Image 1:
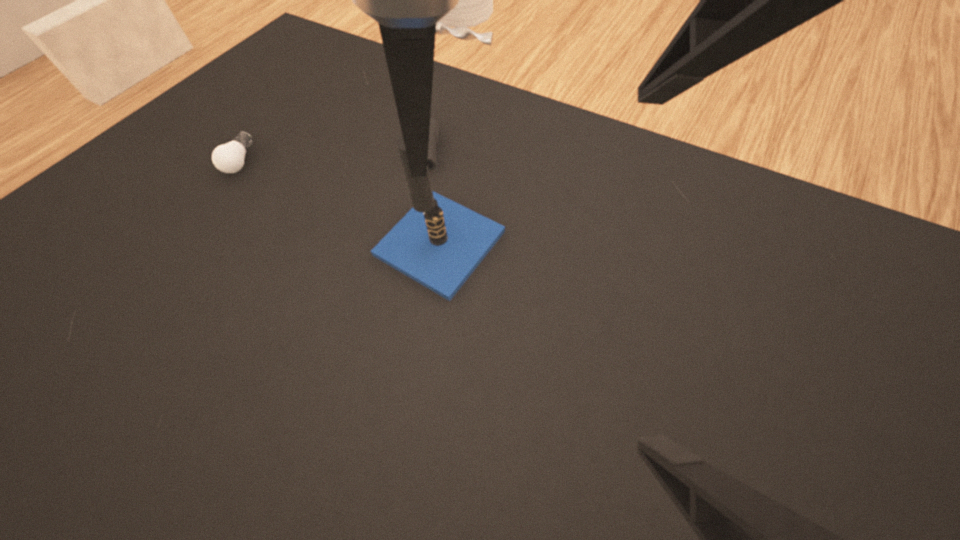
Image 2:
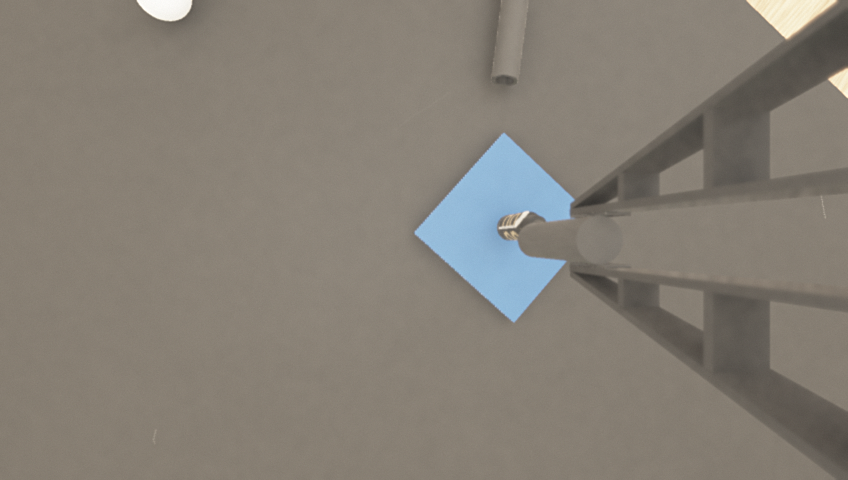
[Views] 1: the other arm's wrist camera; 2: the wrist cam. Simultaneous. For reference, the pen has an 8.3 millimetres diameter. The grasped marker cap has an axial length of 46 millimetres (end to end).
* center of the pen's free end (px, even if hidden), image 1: (429, 196)
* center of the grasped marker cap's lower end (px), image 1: (423, 204)
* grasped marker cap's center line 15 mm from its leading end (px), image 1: (419, 186)
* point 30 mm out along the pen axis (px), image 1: (421, 157)
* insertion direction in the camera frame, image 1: [0.04, 0.54, 0.84]
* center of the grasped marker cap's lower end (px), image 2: (534, 240)
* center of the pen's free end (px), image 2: (543, 224)
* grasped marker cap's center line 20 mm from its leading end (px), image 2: (556, 240)
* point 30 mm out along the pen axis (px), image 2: (583, 220)
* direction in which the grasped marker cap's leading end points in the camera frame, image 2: [-0.10, 0.00, 0.99]
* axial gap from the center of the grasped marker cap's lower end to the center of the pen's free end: 0 mm
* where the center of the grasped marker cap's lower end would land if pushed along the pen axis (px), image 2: (533, 240)
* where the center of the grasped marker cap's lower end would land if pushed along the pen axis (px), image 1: (423, 204)

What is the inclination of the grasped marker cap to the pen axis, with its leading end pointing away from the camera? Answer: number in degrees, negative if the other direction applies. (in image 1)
0

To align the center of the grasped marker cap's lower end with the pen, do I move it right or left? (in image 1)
right

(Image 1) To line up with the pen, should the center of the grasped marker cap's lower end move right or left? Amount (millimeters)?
4 mm right

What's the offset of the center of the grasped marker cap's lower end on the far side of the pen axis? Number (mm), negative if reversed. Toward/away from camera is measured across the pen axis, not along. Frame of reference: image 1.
-6
